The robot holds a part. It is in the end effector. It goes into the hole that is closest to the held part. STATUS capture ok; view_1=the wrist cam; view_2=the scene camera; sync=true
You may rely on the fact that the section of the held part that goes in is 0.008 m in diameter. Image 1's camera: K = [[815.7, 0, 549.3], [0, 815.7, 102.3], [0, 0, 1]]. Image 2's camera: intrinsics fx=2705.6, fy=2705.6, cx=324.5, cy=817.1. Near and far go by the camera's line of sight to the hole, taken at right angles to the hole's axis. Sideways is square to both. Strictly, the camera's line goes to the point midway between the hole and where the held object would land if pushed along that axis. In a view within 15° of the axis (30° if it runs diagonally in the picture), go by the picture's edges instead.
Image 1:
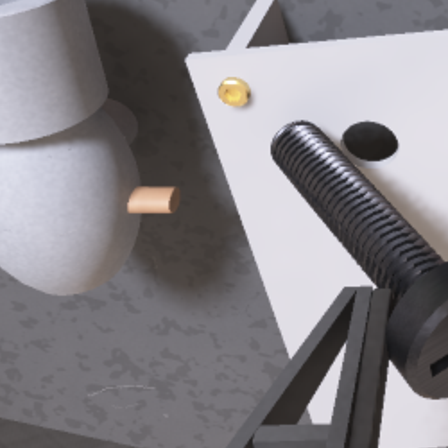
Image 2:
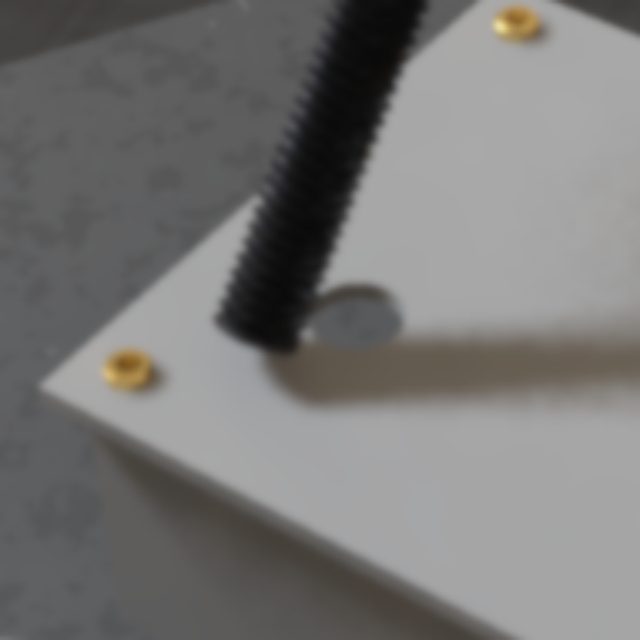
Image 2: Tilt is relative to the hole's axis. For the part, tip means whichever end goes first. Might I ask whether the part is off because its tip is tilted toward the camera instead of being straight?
Yes
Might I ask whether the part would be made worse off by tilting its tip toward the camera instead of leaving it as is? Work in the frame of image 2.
Yes
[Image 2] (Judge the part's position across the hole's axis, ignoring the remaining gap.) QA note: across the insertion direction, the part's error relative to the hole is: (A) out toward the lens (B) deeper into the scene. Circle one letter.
A
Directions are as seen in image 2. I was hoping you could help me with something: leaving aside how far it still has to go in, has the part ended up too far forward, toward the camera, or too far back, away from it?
forward
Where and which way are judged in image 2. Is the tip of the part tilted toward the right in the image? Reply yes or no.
no
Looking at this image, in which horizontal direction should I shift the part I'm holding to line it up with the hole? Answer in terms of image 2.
To the right.
